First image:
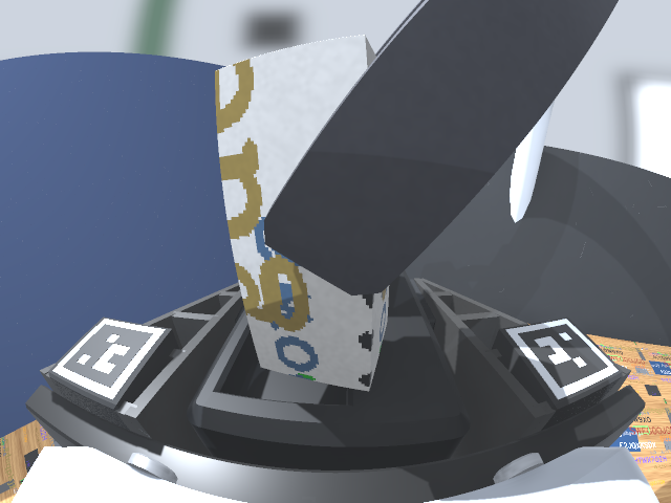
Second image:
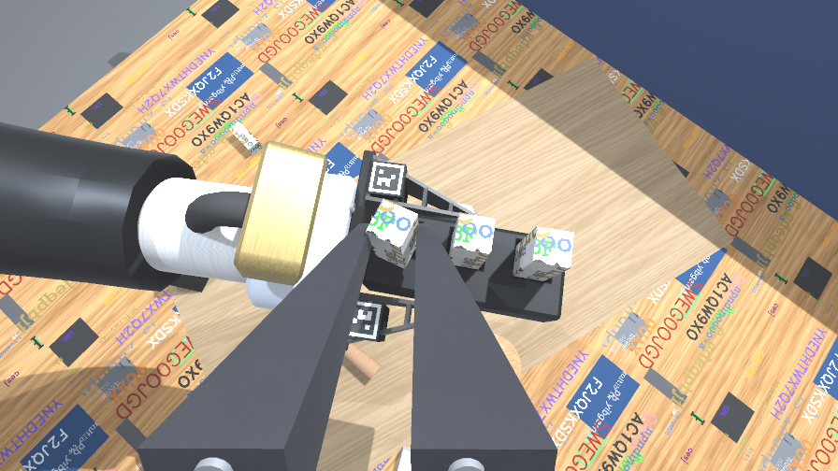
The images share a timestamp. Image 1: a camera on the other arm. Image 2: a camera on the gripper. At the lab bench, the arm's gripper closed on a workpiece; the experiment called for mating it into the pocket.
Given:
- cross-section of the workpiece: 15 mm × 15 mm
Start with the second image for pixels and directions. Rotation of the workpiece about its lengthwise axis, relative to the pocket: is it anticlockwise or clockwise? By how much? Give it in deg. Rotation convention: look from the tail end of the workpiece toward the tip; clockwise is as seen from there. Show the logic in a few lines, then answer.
Across its tip, its midline runs from x=383, y=241 to x=412, y=254
Matched to the pocket, that would run from x=381, y=245 to x=413, y=251
So it's rolled about 15° clockwise
So: 15° clockwise
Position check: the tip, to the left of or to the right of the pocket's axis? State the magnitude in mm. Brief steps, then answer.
Tip at x=397, y=248, pocket at x=400, y=237
Gap along the axis ≈ 2.7 mm
Pushed straight in, it lands at x=397, y=249
Its miss has a component of 2.7 px to the left
Scale that way ≈ 2.11 px/mm
Offset = 2.7 / 2.11 = 1.3 mm
So: 1.3 mm left
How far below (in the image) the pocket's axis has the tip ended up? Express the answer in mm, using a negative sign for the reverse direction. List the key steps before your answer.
Tip at x=397, y=248, pocket at x=400, y=237
Gap along the axis ≈ 2.7 mm
Pushed straight in, it lands at x=397, y=249
Its miss has a component of 12.2 px toward the bottom of the picture
Scale that way ≈ 2.05 px/mm
Offset = 12.2 / 2.05 = 6.0 mm
So: +6.0
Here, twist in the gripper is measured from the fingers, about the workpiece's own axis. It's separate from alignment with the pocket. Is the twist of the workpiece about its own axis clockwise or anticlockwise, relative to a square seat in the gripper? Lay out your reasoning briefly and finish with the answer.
Across its tip, its midline runs from x=383, y=241 to x=412, y=254
Square in the fingers, that would run from x=381, y=248 to x=413, y=248
So it's rolled about 25° clockwise
So: Clockwise
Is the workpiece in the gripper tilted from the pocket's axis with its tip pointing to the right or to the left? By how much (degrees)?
1° right
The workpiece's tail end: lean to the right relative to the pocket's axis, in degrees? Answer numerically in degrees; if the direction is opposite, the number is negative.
-1
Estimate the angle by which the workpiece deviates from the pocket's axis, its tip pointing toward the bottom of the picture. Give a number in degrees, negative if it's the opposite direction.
+3
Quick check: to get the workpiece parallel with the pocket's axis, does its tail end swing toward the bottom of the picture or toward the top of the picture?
Down
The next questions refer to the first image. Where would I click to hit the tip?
x=329, y=344
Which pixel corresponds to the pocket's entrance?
x=290, y=354
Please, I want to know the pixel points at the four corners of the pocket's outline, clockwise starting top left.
x=253, y=319, x=347, y=324, x=347, y=401, x=218, y=389
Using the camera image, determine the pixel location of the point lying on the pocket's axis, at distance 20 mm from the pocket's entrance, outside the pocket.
x=278, y=229
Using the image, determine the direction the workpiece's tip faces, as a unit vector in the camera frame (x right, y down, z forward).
[0.05, 0.93, 0.36]
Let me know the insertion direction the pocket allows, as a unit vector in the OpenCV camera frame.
[0.00, 0.94, 0.34]
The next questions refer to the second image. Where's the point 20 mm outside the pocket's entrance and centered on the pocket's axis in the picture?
x=398, y=225
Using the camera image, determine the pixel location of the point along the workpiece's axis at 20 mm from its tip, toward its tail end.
x=394, y=235
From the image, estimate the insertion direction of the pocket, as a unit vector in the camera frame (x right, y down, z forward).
[0.00, 0.25, 0.97]
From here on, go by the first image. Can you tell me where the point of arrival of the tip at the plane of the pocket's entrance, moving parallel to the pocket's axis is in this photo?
x=329, y=357
